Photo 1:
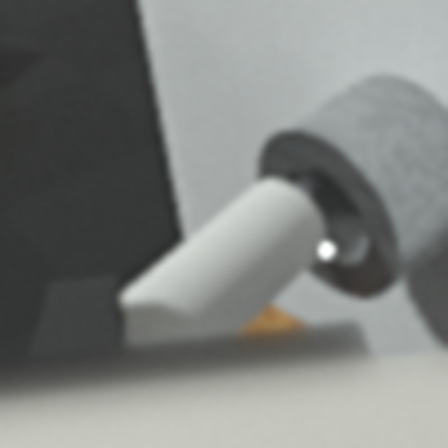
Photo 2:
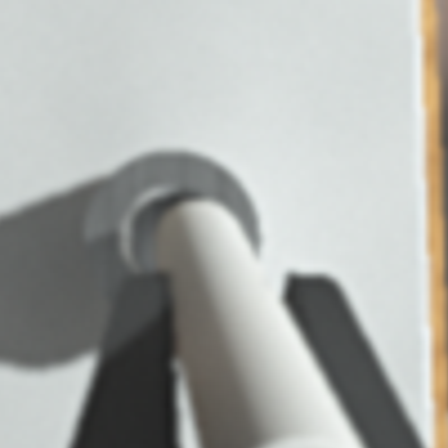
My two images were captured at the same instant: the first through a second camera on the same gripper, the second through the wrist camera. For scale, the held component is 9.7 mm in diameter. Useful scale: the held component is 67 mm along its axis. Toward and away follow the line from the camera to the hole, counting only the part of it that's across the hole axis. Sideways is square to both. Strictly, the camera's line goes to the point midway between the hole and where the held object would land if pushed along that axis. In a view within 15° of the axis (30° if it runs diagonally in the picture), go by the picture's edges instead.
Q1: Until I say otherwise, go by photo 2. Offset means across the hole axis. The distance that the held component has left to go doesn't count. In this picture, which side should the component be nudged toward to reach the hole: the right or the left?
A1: It should be nudged toward the left.

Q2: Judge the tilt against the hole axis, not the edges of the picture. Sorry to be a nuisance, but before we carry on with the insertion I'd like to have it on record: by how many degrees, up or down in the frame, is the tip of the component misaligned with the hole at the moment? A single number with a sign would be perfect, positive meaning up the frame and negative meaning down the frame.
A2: +12°

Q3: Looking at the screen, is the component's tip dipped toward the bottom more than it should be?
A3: No

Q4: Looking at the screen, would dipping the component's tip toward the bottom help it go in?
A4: Yes

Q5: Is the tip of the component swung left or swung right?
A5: It's swung left.
